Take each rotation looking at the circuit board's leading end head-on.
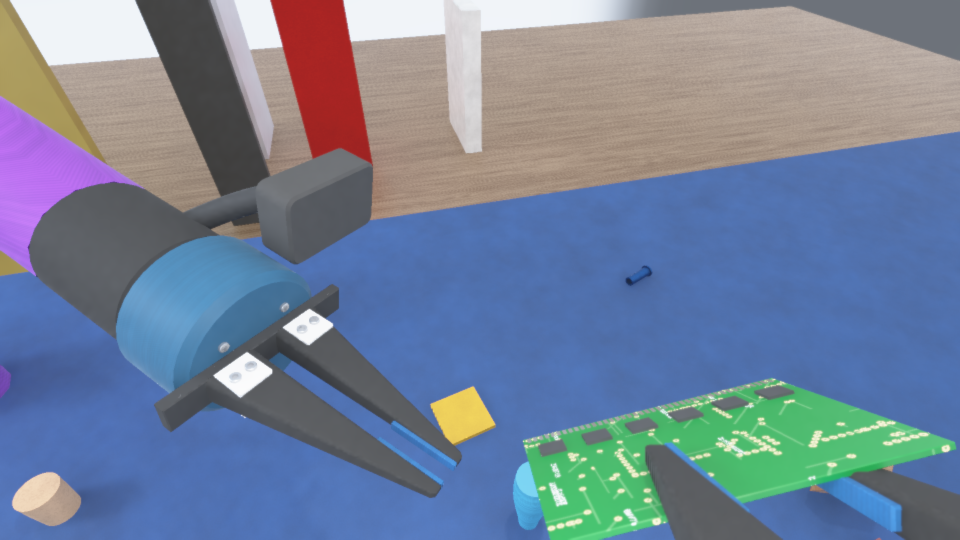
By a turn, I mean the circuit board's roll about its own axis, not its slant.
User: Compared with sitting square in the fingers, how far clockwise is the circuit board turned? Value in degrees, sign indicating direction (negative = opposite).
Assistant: 13
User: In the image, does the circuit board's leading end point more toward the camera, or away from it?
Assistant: away
